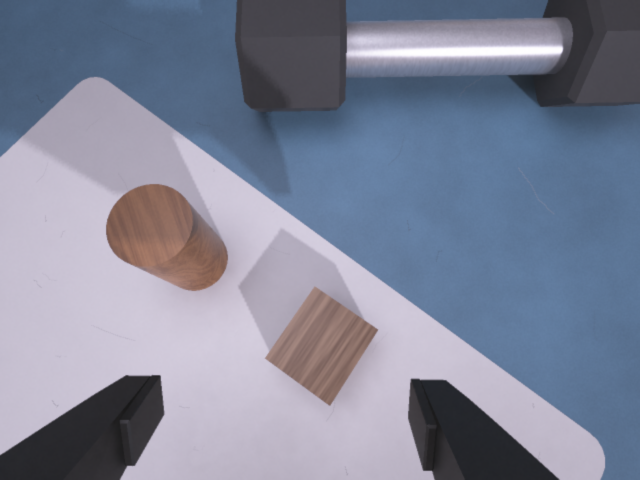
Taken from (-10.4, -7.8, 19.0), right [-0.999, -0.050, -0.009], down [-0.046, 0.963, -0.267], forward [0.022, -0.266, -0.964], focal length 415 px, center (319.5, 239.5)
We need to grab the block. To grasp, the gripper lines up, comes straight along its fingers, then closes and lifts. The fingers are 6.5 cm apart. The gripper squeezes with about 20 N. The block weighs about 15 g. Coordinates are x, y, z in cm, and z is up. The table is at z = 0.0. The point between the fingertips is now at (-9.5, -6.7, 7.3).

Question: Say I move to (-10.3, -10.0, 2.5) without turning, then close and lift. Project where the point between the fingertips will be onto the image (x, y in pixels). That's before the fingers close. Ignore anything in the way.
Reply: (323, 297)

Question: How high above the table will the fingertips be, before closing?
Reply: 2.5 cm

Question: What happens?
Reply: It slips out as the fingers close.

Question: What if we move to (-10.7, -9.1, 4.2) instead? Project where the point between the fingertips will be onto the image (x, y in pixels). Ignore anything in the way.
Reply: (331, 316)

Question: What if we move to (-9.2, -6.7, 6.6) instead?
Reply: (277, 392)

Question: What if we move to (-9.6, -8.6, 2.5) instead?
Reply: (302, 332)

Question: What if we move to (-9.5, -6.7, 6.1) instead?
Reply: (288, 392)
